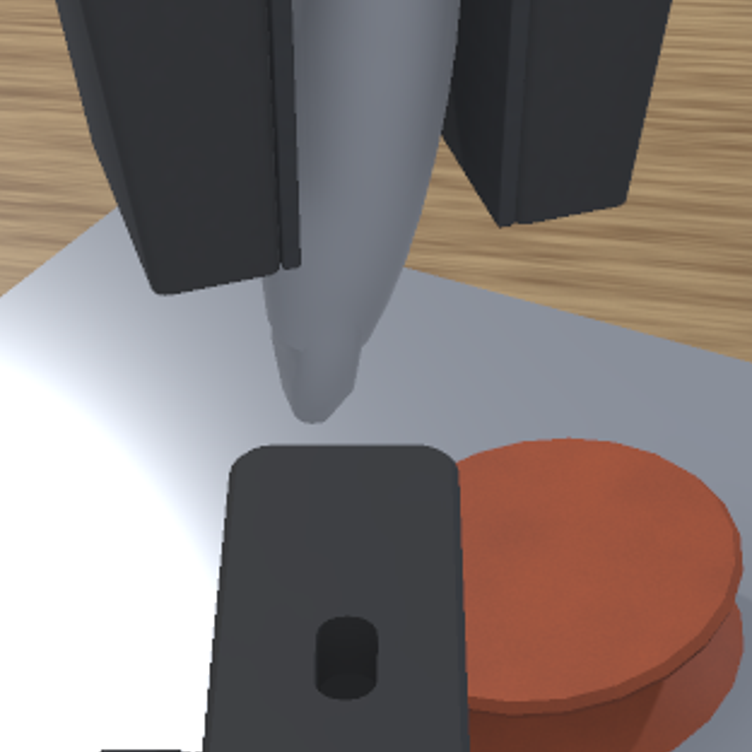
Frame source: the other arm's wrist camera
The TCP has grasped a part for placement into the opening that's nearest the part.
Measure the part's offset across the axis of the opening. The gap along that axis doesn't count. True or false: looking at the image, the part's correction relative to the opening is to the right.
True
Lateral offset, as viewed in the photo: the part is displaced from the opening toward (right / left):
Left
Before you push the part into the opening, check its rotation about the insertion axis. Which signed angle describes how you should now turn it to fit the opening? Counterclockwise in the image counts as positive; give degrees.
-19°
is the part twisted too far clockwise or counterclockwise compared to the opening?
counterclockwise
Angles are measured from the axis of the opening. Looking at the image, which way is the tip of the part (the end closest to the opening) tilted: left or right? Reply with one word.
left
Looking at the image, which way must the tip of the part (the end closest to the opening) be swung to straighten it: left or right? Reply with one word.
right
